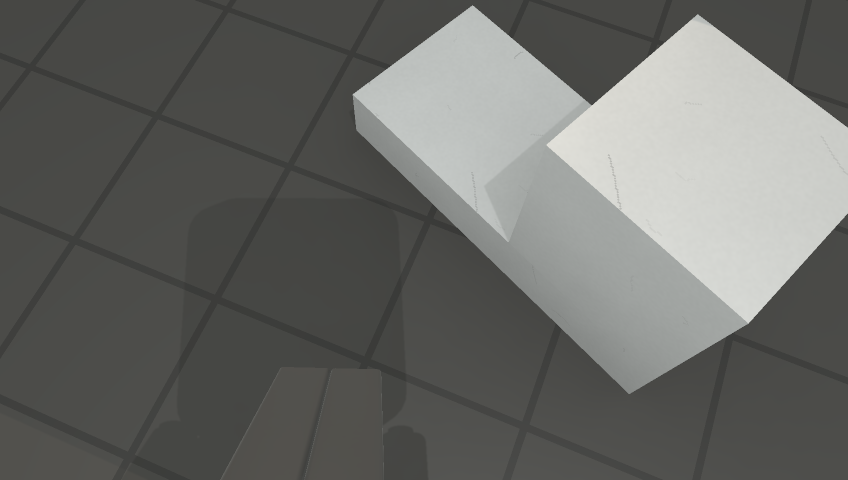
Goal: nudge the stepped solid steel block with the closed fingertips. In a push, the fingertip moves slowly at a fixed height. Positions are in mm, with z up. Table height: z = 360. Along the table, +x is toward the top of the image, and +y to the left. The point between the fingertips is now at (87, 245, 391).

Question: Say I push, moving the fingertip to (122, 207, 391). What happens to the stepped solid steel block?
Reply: It slides along with almost no turn.

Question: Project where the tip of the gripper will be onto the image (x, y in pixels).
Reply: (574, 208)
